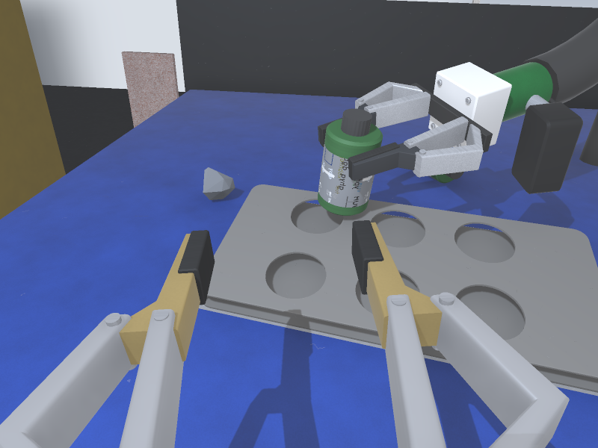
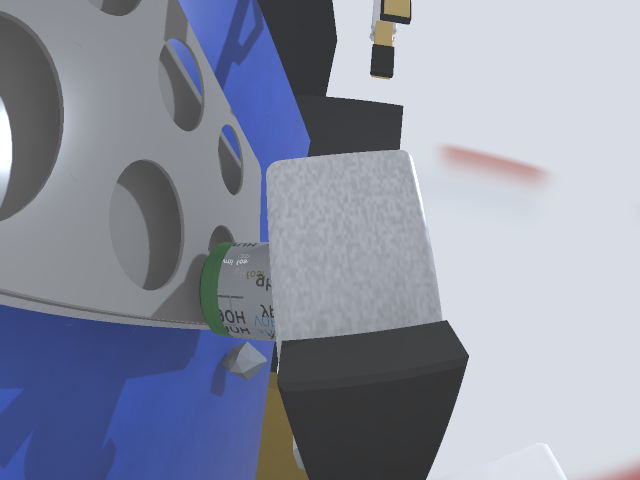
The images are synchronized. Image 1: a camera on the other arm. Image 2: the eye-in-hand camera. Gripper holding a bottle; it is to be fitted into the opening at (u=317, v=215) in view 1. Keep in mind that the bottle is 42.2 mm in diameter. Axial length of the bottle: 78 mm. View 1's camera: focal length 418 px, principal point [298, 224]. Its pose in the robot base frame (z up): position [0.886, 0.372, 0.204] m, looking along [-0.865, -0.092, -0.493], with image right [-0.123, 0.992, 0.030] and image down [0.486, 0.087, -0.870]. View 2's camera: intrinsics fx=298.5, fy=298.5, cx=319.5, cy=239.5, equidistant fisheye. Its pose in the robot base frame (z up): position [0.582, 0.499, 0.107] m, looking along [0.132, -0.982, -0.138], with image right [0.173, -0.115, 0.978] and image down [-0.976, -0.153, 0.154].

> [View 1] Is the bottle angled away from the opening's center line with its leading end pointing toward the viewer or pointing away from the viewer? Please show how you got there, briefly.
Leading end at [342, 201]
50 mm back along its center line: [351, 148]
If it were straight, that would be at [344, 150]
The difference has a component of 2.5 px away from the viewer
At about 0.72 px/mm, that's 2.5 / 0.72 = 3.5 mm
Its rear end leans asin(3.5 / 50) = 4° that way, so its leading end points toward the viewer
=> toward

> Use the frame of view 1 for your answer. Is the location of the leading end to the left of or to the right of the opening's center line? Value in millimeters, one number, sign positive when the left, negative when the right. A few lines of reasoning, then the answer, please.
Leading end at [342, 201], opening at [317, 215]
Gap along the axis ≈ 6.2 mm
Pushed straight in, it lands at [342, 207]
Its miss has a component of 24.7 px to the right
Scale that way ≈ 1.19 px/mm
Offset = 24.7 / 1.19 = 20.8 mm
=> -20.8

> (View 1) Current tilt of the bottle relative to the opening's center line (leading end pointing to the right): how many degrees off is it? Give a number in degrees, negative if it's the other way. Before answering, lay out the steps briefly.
Leading end at [342, 201]
50 mm back along its center line: [351, 148]
If it were straight, that would be at [344, 150]
The difference has a component of 7.0 px to the right
At about 1.33 px/mm, that's 7.0 / 1.33 = 5.3 mm
Its rear end leans asin(5.3 / 50) = 6° that way, so its leading end points to the left
=> -6

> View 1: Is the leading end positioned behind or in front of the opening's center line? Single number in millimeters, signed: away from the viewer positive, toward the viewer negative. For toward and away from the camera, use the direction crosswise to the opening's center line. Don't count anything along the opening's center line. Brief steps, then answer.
View 1: leading end at [342, 201], opening at [317, 215]
View 2: leading end at [221, 289], opening at [225, 266]
Let g be the gap along the axis, d the offset away from view 1's camera, and s the offset to the right in view 1
s ≈ 20.7 mm
In view 1 it looks 11.3 mm out along the axis: 0.75 g + 0.66 d - 0.03 s = 11.3
In view 2 it looks 10.1 mm across the axis (down is positive): 1.0 d - 0.03 s = 10.1
Solving: g = 6.5 mm, d = 10.7 mm
=> 10.7
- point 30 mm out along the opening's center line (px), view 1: [316, 186]
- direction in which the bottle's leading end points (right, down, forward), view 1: [-0.08, 0.77, 0.63]
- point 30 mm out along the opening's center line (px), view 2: [280, 263]
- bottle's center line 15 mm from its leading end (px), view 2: [251, 290]
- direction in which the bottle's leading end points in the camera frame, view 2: [-0.98, 0.02, 0.18]
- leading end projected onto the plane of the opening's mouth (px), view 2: [209, 289]
